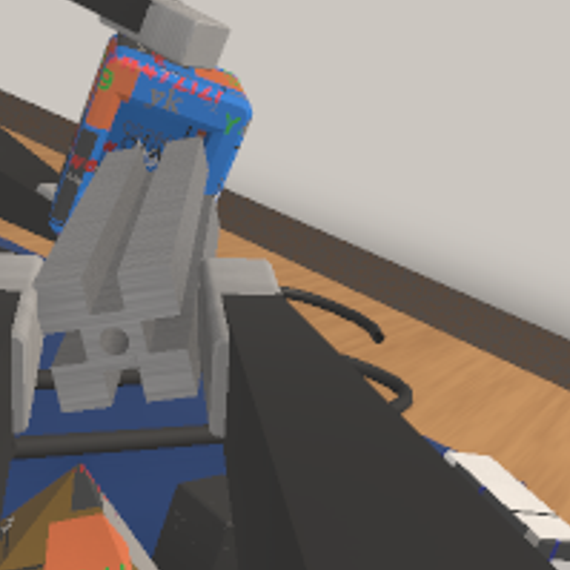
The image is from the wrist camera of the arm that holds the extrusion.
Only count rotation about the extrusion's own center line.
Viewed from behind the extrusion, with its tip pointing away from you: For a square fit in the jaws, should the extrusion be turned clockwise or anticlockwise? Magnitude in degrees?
13° clockwise

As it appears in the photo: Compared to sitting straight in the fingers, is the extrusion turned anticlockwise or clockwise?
anticlockwise

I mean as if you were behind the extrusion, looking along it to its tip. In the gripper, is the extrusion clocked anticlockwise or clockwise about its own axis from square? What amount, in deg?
13° anticlockwise

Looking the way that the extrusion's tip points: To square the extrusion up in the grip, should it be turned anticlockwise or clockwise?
clockwise
